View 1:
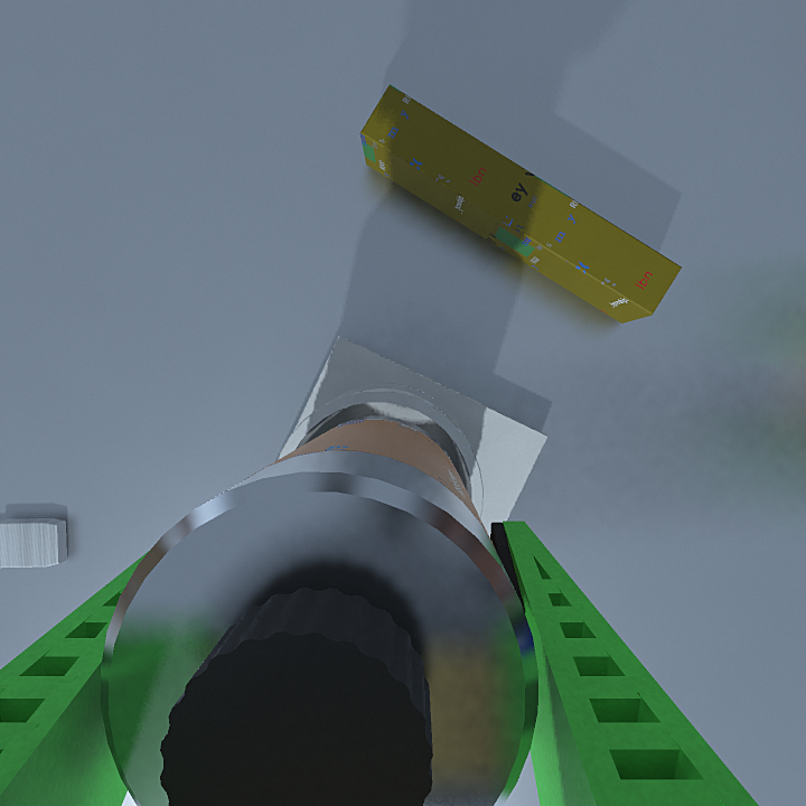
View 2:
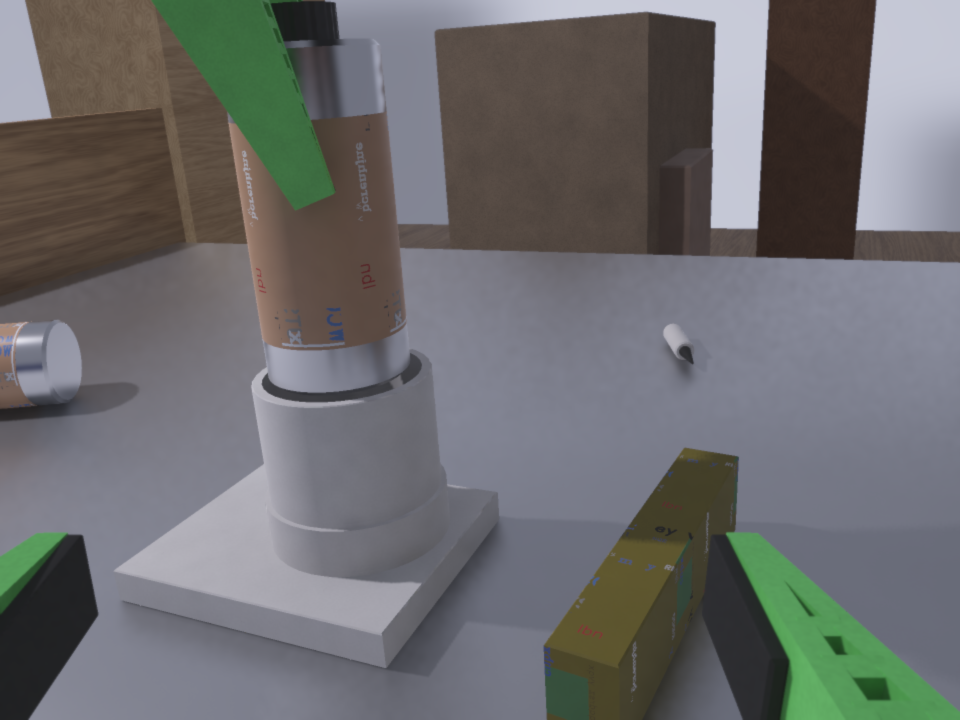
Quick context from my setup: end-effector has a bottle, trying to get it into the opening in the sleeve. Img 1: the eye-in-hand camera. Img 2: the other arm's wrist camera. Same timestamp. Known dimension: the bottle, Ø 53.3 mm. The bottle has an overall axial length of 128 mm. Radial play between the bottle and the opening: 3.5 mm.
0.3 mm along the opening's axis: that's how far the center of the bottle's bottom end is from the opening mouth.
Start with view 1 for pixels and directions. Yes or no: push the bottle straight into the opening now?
Yes. It's lined up and straight, so guide it straight in.
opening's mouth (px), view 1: [377, 496]
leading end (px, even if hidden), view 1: [377, 499]
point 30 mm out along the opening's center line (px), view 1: [371, 518]
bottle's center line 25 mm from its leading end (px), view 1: [371, 517]
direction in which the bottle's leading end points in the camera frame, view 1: [0.00, -0.03, 1.00]
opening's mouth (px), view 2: [342, 371]
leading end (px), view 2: [340, 371]
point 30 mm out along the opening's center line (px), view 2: [333, 295]
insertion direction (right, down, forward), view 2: [0.06, 0.94, 0.33]
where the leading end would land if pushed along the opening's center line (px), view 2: [340, 372]
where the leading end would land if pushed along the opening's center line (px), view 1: [377, 498]
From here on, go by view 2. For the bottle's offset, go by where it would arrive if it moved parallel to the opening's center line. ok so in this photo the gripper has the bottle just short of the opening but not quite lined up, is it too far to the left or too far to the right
too far to the left
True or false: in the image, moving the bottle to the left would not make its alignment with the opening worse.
False
